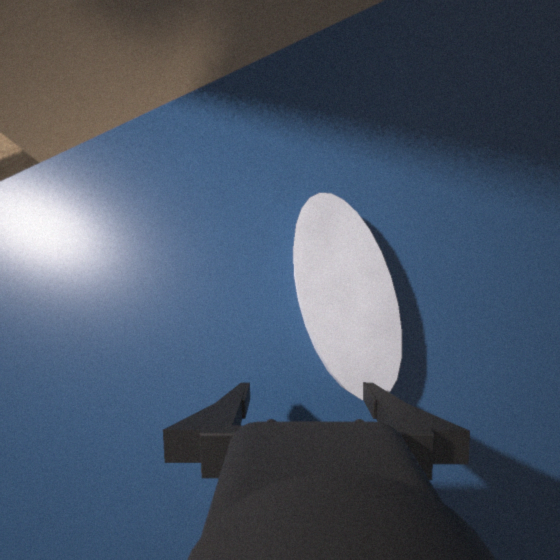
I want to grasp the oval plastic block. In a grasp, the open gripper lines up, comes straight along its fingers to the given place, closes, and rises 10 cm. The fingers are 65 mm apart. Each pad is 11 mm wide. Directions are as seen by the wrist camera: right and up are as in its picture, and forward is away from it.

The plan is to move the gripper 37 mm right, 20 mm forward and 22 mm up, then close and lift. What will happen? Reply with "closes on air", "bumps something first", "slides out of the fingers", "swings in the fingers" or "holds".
holds

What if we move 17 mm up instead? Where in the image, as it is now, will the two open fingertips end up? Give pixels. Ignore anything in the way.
(250, 360) and (362, 360)

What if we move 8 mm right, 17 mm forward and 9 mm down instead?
(265, 394) and (367, 394)

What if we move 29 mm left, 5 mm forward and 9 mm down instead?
(203, 402) and (312, 401)

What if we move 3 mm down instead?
(250, 395) and (362, 395)

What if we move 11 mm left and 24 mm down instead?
(231, 432) and (343, 432)
